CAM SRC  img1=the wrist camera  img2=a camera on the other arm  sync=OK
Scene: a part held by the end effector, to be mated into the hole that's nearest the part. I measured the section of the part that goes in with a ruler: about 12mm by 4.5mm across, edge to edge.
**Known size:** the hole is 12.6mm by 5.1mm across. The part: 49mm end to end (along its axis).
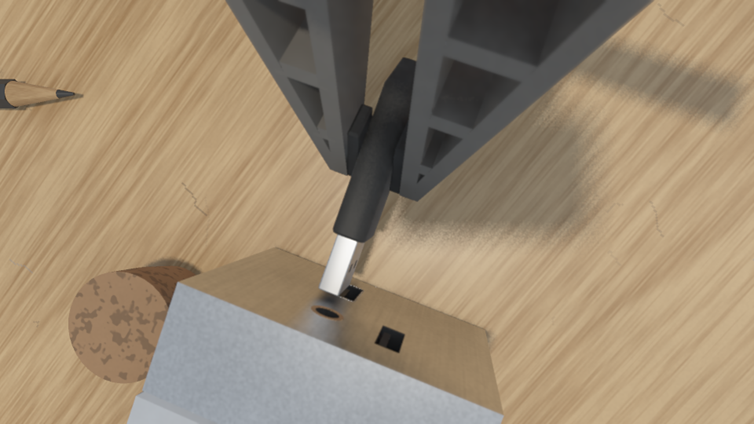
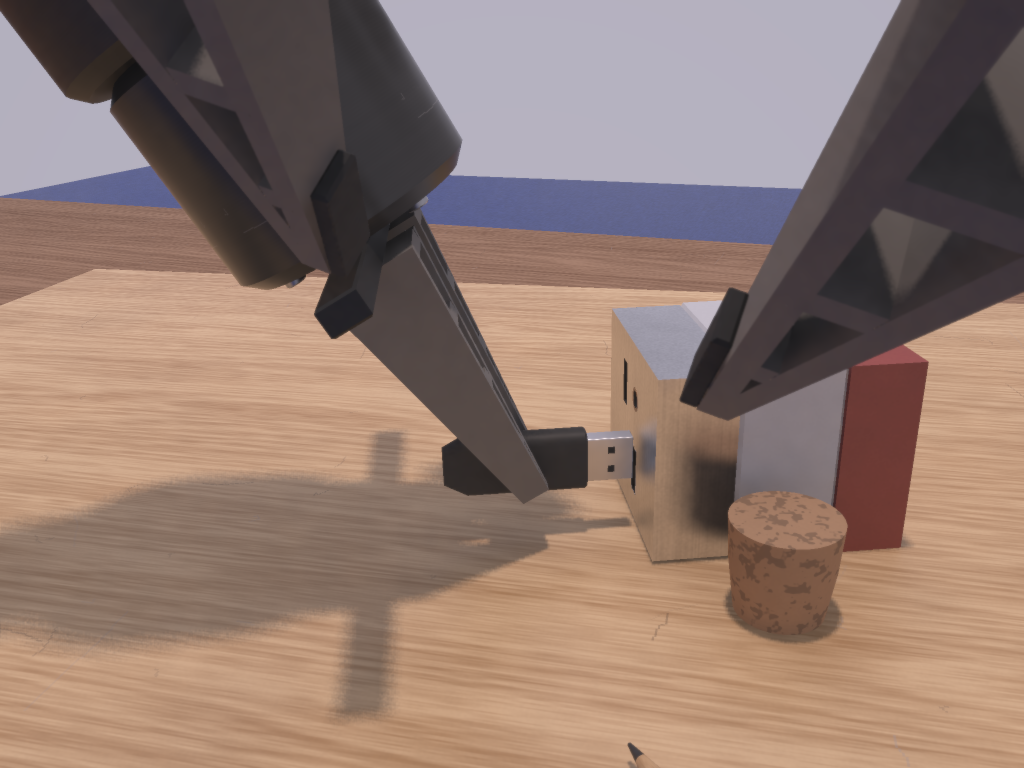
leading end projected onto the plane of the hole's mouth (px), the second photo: x=636, y=453
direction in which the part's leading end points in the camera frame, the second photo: [1.00, -0.06, 0.07]

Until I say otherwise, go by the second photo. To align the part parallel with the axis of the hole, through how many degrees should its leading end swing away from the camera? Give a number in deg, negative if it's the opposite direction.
0
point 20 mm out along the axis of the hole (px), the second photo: x=559, y=474
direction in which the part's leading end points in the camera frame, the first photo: [-0.34, 0.94, 0.10]
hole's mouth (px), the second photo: x=633, y=469
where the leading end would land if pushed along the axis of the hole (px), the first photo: x=332, y=292

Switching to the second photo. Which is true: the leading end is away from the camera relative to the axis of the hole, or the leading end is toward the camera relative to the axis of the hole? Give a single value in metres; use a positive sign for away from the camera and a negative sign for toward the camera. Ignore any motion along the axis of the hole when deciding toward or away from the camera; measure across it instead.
-0.0048

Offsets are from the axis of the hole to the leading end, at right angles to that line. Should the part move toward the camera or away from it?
away
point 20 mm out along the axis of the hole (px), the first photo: x=378, y=207
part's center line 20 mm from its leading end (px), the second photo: x=555, y=459
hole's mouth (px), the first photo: x=348, y=291
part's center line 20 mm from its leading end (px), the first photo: x=366, y=199
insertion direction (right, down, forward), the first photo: [-0.34, 0.94, 0.10]
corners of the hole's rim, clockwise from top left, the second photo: x=632, y=443, x=636, y=452, x=635, y=494, x=631, y=485
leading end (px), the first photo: x=334, y=287

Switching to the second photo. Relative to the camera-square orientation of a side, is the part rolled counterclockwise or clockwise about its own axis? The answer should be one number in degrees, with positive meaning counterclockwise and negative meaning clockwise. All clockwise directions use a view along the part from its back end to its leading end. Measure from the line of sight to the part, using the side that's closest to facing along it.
-27
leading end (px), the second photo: x=631, y=454

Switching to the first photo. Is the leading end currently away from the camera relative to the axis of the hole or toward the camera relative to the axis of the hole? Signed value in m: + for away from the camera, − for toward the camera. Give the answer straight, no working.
-0.0054

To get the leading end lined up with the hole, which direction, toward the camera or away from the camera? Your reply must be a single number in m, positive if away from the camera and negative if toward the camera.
+0.0054
